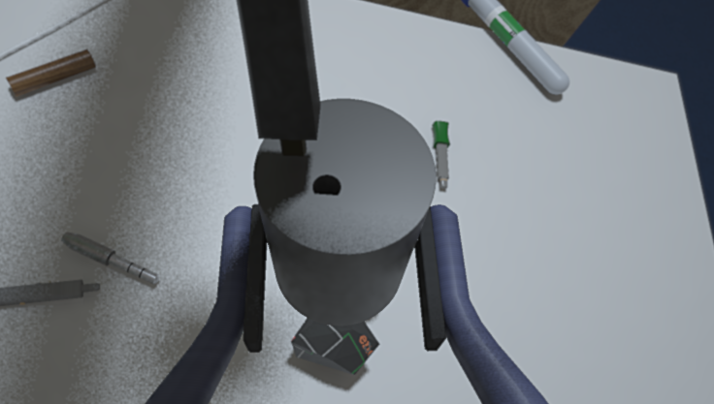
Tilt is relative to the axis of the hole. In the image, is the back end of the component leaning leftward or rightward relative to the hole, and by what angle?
Leftward, 2°
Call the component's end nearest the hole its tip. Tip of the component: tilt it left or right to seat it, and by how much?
Left by 2°
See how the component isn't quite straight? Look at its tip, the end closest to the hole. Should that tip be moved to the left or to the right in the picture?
Left
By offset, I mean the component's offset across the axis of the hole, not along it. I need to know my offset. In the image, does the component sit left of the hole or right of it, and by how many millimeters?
Left of it, 4.6 mm
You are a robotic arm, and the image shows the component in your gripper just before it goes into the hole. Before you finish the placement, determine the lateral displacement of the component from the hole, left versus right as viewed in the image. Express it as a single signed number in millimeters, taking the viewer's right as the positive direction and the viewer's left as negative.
-4.6 mm
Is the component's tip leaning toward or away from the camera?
It's leaning toward the camera.
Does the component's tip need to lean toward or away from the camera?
It needs to lean away from the camera.
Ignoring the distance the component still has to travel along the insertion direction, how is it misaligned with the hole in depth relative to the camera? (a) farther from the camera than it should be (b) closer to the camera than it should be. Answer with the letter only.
a
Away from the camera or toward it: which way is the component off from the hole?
away
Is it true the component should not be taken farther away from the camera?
Yes
